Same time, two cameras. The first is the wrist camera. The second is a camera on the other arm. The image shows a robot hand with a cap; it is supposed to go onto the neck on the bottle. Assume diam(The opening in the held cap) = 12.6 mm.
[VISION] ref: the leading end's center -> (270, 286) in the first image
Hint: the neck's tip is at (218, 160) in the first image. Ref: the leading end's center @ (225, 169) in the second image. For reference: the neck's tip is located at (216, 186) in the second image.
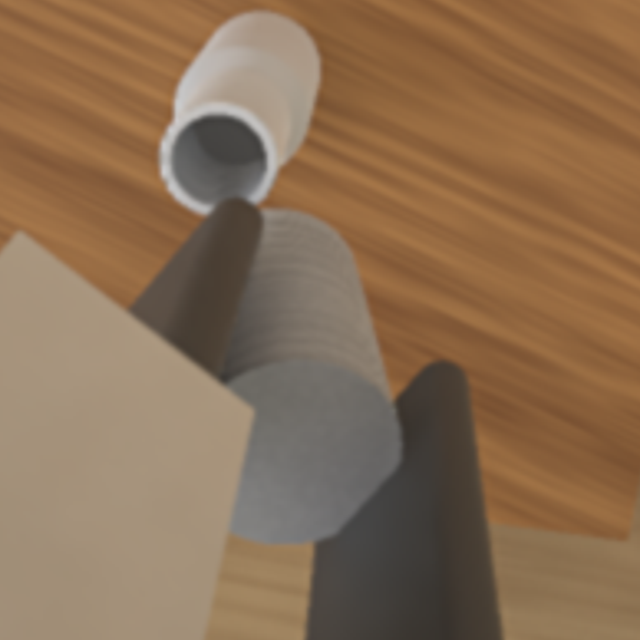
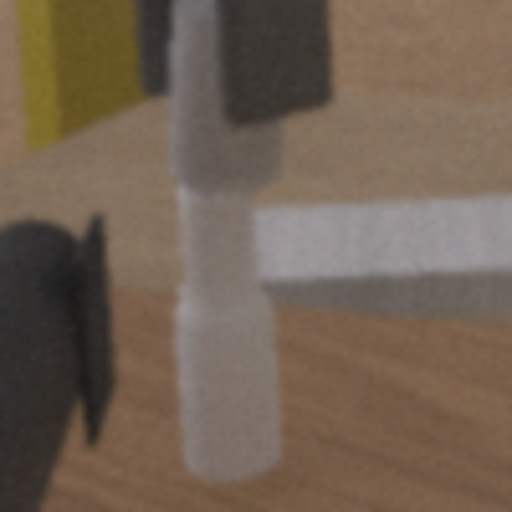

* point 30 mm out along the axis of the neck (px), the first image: (169, 264)
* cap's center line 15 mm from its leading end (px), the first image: (282, 372)
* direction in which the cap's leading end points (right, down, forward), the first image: [-0.15, -0.33, 0.93]
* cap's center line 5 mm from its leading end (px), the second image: (227, 139)
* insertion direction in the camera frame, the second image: [0.05, 0.99, 0.15]
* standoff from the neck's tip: 6.2 mm
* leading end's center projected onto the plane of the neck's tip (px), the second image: (228, 209)
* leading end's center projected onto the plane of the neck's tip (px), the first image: (276, 264)
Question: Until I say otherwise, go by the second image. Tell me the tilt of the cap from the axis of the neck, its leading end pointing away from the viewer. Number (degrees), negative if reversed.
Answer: 11
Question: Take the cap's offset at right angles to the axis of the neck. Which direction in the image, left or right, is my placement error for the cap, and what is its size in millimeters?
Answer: Right, 1.6 mm
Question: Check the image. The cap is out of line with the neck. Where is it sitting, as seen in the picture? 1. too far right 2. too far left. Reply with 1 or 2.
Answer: 1
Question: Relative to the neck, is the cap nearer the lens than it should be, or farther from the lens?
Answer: Nearer
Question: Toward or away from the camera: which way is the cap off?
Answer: Toward the camera
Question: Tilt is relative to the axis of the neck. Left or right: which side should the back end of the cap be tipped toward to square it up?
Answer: Left
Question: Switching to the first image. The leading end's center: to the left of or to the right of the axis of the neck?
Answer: right
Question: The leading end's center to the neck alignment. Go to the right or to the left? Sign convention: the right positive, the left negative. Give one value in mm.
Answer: -8.7
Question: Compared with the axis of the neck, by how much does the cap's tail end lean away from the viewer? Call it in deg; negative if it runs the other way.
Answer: 5
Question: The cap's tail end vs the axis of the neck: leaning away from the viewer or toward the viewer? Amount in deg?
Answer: away, 5 degrees
